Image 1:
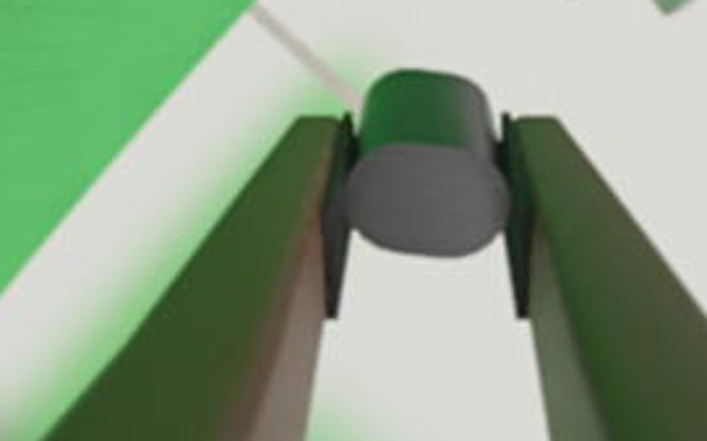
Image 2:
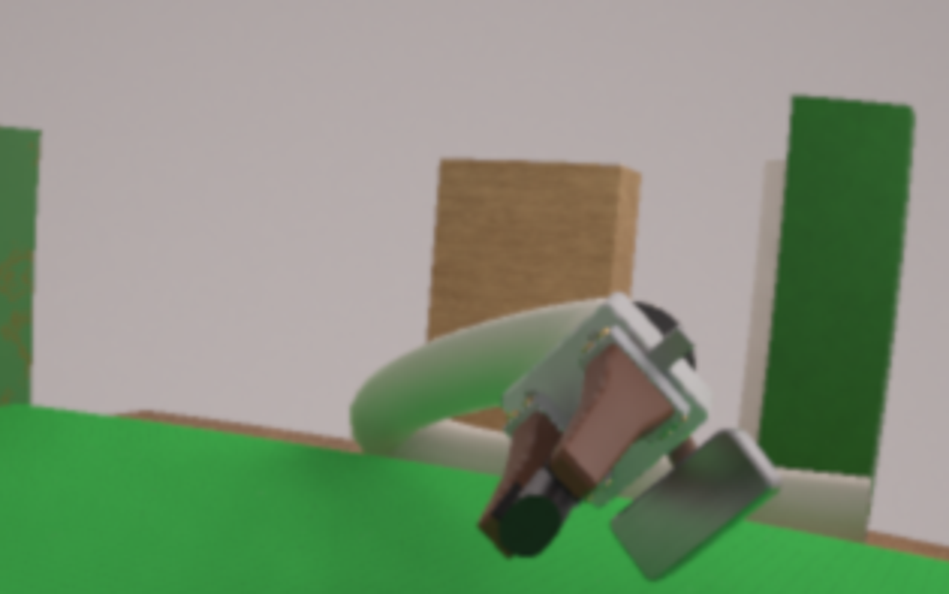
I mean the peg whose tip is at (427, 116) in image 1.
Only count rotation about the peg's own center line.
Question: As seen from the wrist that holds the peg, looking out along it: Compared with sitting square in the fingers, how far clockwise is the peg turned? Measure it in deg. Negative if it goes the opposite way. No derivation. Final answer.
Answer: 8

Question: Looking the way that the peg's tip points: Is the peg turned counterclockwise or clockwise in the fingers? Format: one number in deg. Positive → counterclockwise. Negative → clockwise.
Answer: -8

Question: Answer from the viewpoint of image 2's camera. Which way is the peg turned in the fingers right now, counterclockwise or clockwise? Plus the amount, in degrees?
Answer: 8 deg counterclockwise

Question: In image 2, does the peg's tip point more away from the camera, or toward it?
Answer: toward

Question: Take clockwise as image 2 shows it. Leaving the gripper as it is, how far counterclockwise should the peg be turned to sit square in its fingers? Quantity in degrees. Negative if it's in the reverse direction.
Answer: -8
